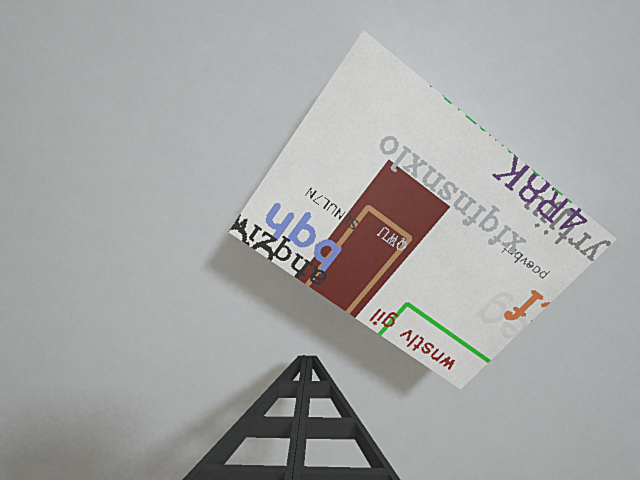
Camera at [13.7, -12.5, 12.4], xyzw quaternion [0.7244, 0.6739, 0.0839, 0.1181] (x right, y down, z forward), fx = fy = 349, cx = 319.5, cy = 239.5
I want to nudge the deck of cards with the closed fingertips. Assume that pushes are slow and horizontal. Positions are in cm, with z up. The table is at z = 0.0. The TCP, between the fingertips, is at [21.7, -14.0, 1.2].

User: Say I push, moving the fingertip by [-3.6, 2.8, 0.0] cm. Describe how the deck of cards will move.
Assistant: It slides along with almost no turn.

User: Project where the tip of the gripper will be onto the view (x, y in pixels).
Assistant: [378, 269]

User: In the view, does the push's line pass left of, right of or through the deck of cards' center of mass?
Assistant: Through it
